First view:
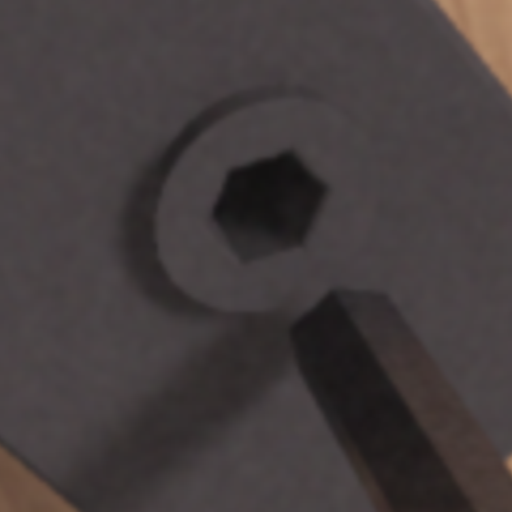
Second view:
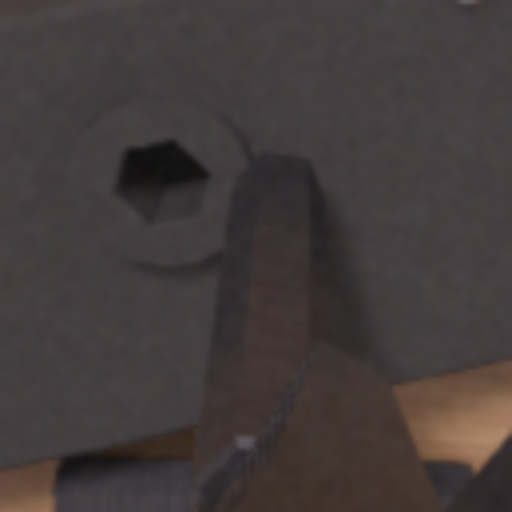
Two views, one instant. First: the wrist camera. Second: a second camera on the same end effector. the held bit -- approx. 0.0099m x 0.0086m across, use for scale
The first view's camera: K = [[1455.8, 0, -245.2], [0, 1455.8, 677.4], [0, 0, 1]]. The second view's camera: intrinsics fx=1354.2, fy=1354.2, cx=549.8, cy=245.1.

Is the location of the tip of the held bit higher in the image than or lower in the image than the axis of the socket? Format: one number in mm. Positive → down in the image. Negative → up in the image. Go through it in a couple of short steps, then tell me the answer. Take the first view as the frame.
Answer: Tip at [339, 330], socket at [266, 210]
Gap along the axis ≈ 3.1 mm
Pushed straight in, it lands at [329, 315]
Its miss has a component of 107.8 px down in the image
Scale that way ≈ 10.86 px/mm
Offset = 107.8 / 10.86 = 9.9 mm
=> 9.9
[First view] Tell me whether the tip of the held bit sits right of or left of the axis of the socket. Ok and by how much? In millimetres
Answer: 8.0 mm right
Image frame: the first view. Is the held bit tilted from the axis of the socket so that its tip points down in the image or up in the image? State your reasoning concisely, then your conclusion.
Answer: Tip at [339, 330]
20 mm back along its center line: [414, 450]
If it were straight, that would be at [414, 440]
The difference has a component of 9.9 px down in the image
At about 11.45 px/mm, that's 9.9 / 11.45 = 0.9 mm
Its rear end leans asin(0.9 / 20) = 3° that way, so its tip points up in the image
=> Up
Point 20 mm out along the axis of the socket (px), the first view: [333, 307]
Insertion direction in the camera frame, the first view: [0.01, -0.63, 0.78]
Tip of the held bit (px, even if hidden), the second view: [279, 190]
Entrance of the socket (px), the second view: [162, 184]
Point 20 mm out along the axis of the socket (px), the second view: [131, 263]
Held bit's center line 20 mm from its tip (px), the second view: [274, 272]
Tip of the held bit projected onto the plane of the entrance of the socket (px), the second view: [281, 179]
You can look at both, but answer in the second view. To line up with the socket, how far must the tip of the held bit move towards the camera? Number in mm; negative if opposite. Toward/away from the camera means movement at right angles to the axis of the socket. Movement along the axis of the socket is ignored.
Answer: -4.4
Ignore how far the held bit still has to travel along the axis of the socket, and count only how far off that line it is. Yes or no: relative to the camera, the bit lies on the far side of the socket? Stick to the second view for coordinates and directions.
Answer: No
